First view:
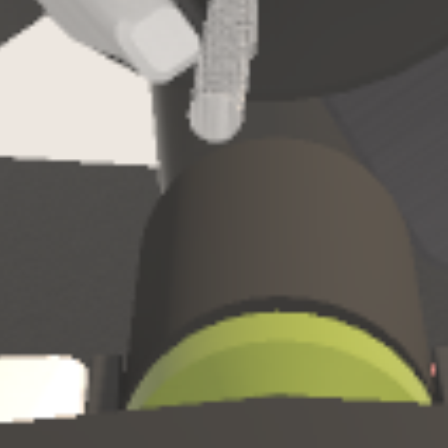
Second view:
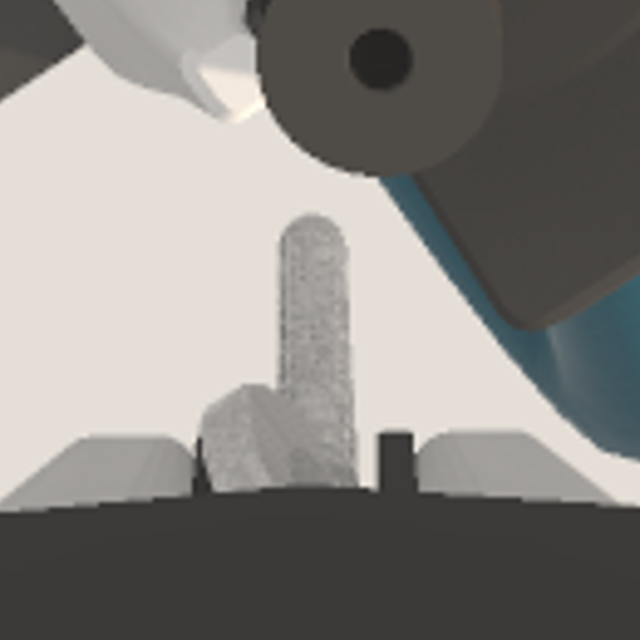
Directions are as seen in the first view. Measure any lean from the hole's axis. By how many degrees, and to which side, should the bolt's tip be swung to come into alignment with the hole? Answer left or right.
2 degrees, right
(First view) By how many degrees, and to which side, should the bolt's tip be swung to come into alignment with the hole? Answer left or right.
2 degrees, right
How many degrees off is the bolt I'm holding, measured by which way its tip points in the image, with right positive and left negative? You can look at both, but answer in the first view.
-2°
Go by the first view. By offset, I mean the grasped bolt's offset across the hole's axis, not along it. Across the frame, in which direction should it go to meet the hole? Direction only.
right
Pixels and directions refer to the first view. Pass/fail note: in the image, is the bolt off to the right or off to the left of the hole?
Off to the left
